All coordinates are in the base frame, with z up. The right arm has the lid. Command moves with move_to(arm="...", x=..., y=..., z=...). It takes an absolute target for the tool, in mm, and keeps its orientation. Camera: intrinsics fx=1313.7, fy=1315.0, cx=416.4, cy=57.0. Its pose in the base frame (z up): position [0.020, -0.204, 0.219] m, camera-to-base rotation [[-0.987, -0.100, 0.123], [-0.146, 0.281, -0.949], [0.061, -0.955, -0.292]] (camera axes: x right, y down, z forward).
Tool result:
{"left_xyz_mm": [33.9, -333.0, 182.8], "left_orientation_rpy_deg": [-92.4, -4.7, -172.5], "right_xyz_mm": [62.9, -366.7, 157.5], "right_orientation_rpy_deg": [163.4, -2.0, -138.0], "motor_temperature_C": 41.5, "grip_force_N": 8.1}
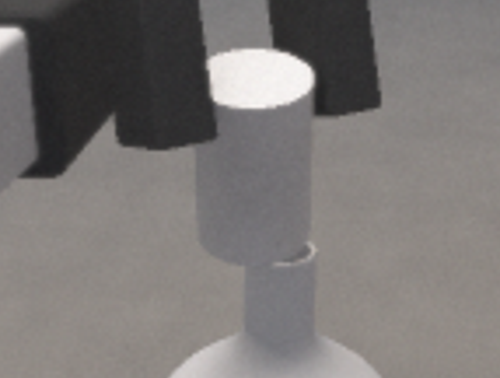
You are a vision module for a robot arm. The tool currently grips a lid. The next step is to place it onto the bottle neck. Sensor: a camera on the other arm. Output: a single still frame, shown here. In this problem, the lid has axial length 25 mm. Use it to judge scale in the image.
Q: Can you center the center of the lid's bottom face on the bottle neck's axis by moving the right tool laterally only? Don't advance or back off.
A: move_to(arm="right", x=60.8, y=-374.9, z=157.5)
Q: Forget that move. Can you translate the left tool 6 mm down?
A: move_to(arm="left", x=33.9, y=-333.0, z=176.8)
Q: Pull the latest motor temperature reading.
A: 41.5 C
